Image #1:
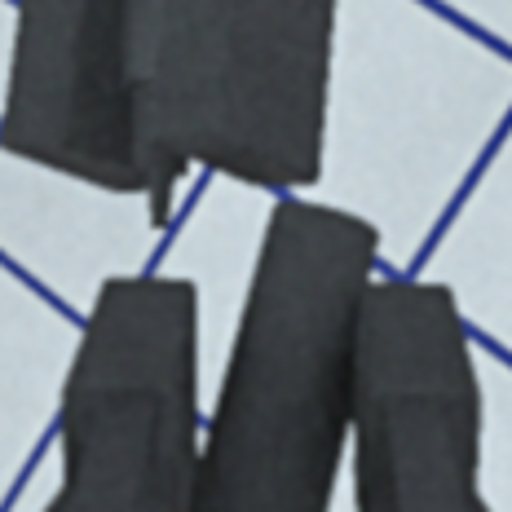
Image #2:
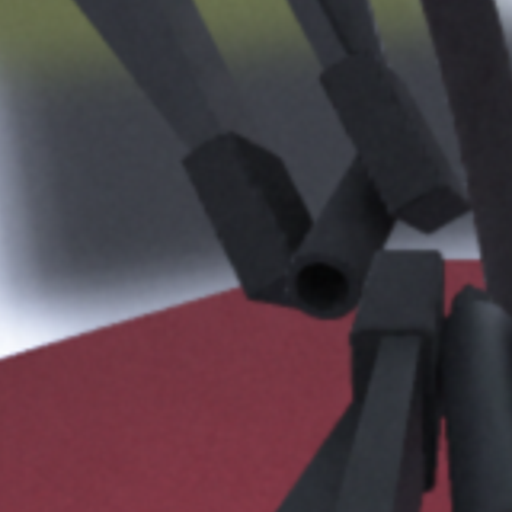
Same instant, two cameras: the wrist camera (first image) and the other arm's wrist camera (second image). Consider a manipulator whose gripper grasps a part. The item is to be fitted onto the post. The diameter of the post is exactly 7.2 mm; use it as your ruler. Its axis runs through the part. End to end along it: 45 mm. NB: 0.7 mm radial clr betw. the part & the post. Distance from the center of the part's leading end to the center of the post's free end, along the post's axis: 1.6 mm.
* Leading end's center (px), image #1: (326, 219)
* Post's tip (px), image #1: (159, 228)
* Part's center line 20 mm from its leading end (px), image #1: (277, 397)
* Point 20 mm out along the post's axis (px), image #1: (151, 400)
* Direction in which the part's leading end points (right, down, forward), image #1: [0.25, -0.93, 0.27]
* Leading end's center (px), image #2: (322, 287)
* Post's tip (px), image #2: (469, 290)
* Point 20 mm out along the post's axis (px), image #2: (462, 246)
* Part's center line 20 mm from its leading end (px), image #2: (353, 228)
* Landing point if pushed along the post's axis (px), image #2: (321, 290)
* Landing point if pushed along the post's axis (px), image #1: (327, 205)
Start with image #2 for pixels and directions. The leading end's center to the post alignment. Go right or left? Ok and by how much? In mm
Right, 23 mm
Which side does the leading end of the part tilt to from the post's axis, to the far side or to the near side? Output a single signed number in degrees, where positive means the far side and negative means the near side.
8
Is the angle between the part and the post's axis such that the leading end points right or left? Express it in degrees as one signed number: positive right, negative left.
-11
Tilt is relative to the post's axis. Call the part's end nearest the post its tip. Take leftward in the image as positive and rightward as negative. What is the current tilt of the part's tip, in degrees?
11°
